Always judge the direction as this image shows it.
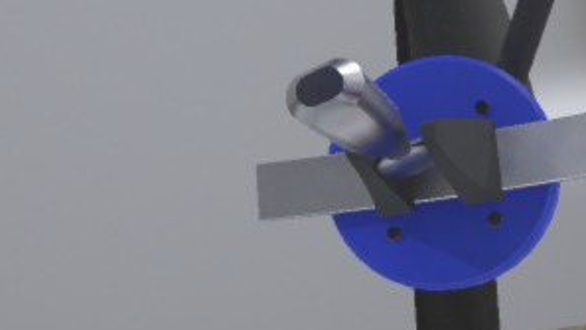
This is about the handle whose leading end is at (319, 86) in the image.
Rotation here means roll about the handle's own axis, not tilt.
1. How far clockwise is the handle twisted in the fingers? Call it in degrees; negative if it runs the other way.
-17.3
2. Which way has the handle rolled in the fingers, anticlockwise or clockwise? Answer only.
anticlockwise
